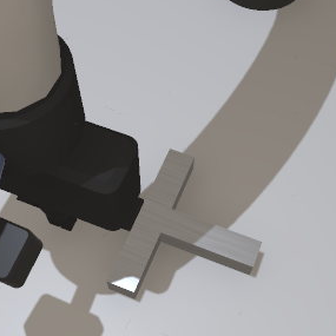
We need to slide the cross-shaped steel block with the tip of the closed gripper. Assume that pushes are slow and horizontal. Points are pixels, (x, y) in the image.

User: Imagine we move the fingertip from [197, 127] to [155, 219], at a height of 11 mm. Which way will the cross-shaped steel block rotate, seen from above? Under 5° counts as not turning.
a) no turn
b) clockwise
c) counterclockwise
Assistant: a
